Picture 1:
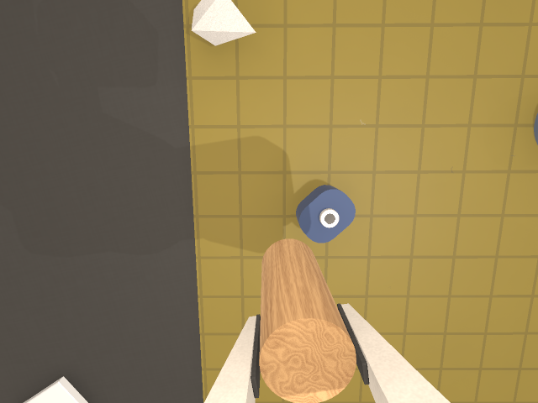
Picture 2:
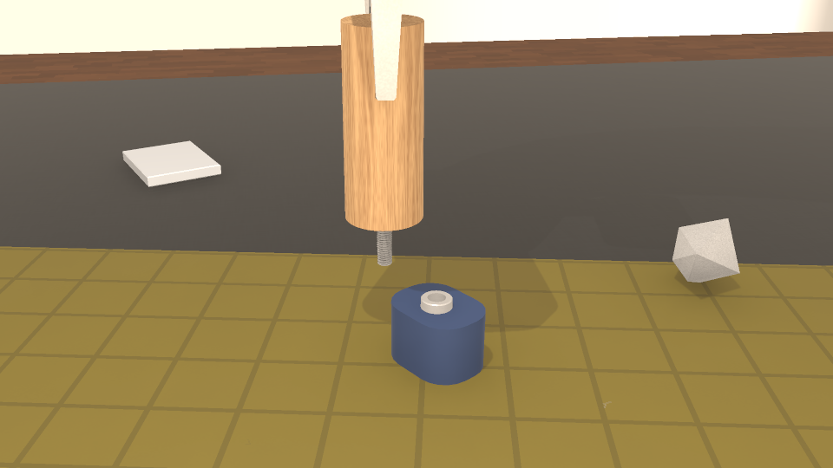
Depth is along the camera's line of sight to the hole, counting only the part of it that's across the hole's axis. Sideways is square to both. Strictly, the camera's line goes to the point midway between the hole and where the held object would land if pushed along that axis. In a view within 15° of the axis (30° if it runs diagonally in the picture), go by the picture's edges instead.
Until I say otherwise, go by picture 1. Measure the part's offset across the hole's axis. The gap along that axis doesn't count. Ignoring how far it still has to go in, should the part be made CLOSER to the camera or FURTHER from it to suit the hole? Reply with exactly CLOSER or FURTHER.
CLOSER
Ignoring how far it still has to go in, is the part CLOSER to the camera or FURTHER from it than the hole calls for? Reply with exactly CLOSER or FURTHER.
FURTHER
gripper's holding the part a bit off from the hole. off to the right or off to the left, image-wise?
to the left
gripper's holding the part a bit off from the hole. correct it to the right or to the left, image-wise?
to the right
